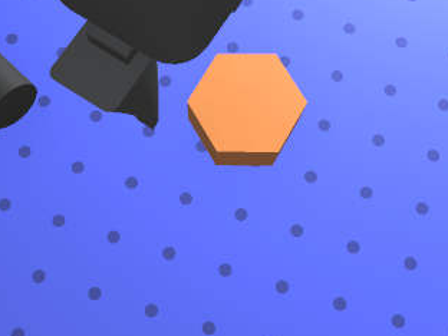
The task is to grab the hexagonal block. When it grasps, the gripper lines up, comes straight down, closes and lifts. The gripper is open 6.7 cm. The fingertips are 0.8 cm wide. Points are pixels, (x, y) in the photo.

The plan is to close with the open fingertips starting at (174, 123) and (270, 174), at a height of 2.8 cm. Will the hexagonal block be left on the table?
Yes.
